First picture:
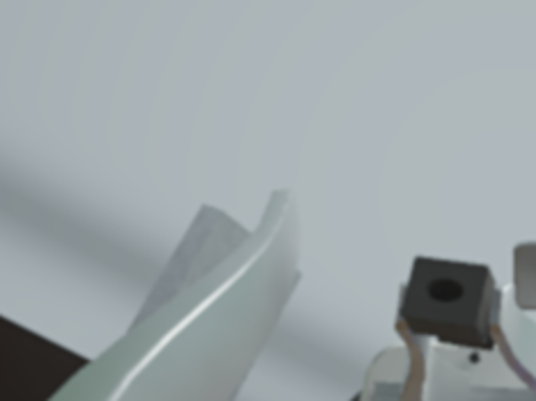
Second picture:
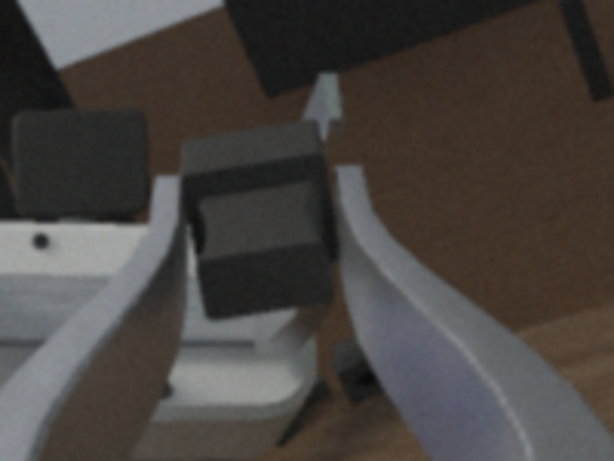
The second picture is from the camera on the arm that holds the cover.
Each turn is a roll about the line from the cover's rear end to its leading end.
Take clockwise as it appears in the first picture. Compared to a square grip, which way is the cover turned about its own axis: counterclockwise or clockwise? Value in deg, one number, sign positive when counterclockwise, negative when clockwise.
-6
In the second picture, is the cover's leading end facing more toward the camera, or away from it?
Away
